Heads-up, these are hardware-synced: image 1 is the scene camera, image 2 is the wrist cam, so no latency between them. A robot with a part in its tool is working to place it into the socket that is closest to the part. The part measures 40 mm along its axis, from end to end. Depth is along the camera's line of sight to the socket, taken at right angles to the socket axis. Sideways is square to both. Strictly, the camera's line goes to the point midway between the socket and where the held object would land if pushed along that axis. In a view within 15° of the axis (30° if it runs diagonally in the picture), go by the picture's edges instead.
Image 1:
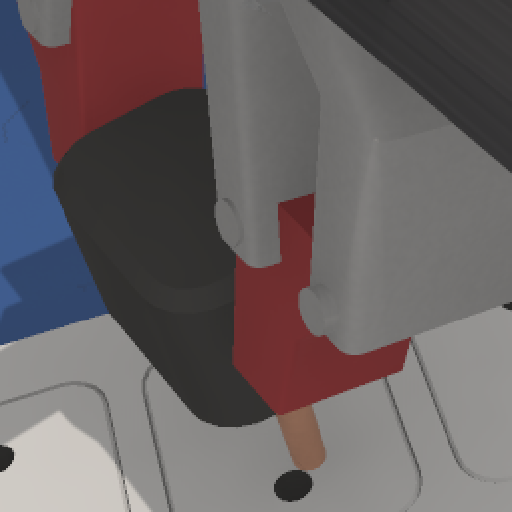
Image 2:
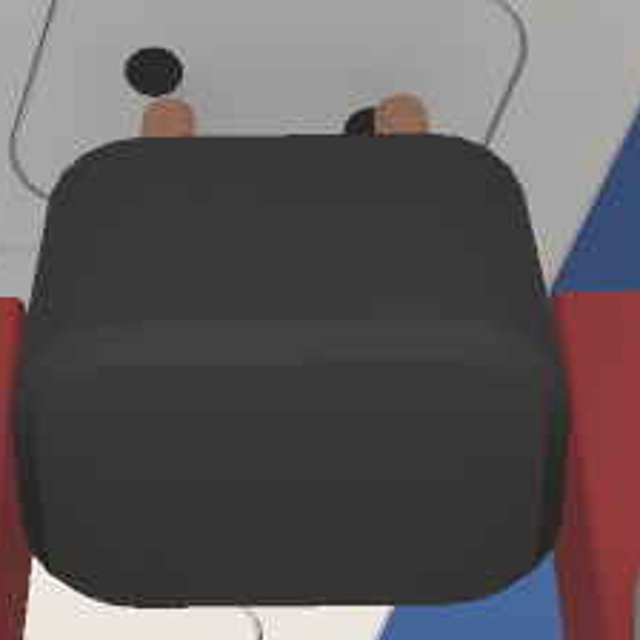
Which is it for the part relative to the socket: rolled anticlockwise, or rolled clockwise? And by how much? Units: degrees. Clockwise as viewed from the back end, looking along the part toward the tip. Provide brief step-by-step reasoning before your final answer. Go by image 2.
Across its tip, its midline runs from (143, 116) to (425, 112)
Matched to the socket, that would run from (149, 78) to (416, 150)
So it's rolled about 19° anticlockwise
Answer: 19° anticlockwise
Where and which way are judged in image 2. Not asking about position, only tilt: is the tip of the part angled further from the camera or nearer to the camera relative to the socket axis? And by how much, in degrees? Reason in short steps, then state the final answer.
If it were straight, the part would be seen about 34° from end-on
It's seen about 34° from end-on
Its back end leans 34 - 34 = 0°
Answer: 0°
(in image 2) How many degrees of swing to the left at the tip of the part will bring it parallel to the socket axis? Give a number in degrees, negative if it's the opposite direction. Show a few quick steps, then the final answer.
Tip at (284, 114)
30 mm back along its center line: (289, 373)
If it were straight, that would be at (288, 371)
The difference has a component of 0.9 px to the right
At about 15.14 px/mm, that's 0.9 / 15.14 = 0.1 mm
Its back end leans asin(0.1 / 30) = 0° that way
Answer: 0
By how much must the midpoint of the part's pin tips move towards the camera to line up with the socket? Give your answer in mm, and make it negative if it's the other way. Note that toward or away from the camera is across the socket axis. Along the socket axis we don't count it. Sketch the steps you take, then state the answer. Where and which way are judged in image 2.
Image 2: tip at (284, 114), socket at (264, 102)
Image 1: tip at (271, 414), socket at (276, 429)
Let g be the gap along the axis, d the offset away from image 2's camera, and s the offset to the right in image 2
s ≈ 1.7 mm
In image 2 it looks 1.0 mm out along the axis: 0.55 g + 0.83 d - 0.01 s = 1.0
In image 1 it looks 0.0 mm across the axis (right is positive): 0.96 d - 0.27 s = 0.0
Solving: g = 1.1 mm, d = 0.5 mm
Answer: +0.5
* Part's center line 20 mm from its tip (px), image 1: (233, 308)
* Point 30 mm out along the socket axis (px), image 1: (217, 266)
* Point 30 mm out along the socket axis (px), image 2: (262, 353)
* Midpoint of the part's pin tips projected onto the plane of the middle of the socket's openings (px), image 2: (284, 107)
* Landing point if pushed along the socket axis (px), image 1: (273, 419)
